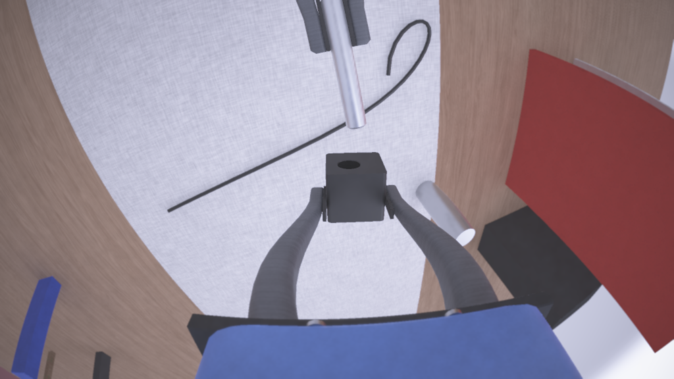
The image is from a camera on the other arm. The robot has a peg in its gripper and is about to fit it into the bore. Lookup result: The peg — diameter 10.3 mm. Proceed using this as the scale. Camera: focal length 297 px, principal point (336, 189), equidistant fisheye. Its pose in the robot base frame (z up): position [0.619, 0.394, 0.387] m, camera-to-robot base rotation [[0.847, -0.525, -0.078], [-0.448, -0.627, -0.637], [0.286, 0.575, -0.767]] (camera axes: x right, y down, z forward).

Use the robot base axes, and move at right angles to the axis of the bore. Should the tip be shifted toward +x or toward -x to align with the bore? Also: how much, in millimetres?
-x, 2.9 mm
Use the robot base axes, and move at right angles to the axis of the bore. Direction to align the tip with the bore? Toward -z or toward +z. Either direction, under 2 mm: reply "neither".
-z
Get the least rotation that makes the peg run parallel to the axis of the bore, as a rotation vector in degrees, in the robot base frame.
[3, -3, -9]
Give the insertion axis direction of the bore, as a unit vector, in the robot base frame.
[-0.48, -0.86, 0.16]
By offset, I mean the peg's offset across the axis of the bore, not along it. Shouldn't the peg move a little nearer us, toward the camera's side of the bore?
No
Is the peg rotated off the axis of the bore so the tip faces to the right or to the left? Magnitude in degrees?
right, 10 degrees
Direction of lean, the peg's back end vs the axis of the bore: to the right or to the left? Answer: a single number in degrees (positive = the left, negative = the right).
+10
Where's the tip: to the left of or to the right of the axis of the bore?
right
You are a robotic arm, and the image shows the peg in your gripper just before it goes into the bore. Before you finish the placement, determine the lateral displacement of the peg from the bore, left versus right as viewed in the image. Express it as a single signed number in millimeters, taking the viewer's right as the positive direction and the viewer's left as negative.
+4.2 mm
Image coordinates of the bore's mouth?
(348, 164)
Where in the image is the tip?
(356, 126)
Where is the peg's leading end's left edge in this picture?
(348, 128)
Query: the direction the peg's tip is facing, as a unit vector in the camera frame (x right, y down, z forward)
[0.20, 0.88, 0.44]
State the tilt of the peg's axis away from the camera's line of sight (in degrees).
75 degrees
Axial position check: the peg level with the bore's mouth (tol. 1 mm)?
no
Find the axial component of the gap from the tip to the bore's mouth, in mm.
21.9 mm
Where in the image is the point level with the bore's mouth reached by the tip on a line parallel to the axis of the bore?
(356, 166)
